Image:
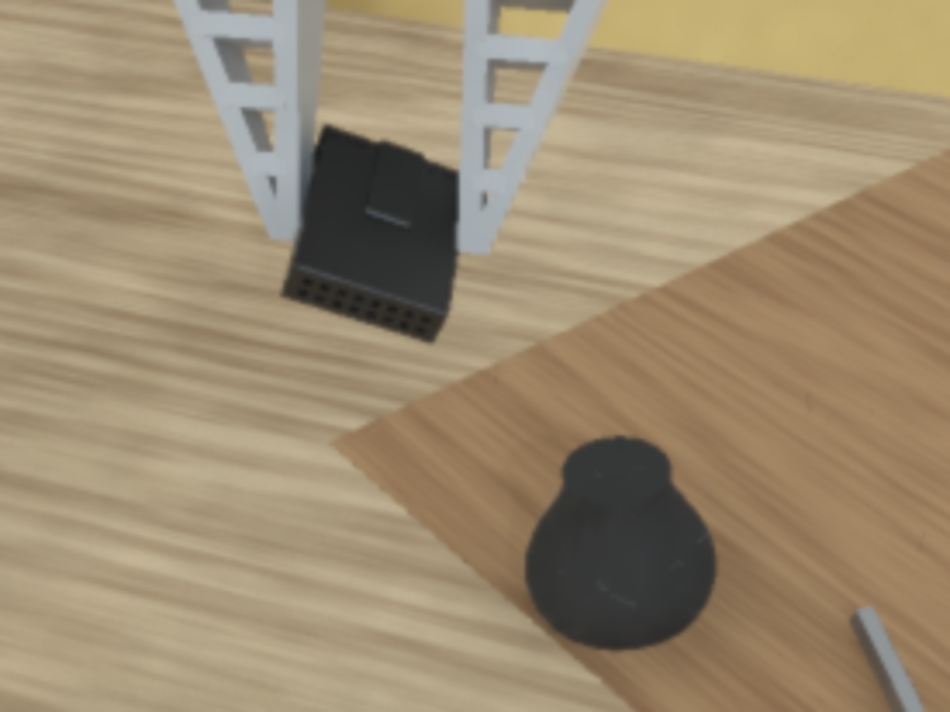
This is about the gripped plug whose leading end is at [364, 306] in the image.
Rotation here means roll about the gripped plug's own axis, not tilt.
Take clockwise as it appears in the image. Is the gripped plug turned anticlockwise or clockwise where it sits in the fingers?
clockwise

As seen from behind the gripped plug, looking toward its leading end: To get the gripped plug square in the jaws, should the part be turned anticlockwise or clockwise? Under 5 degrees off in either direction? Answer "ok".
clockwise

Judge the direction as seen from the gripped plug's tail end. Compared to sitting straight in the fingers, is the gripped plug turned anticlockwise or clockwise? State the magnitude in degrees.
20 degrees anticlockwise
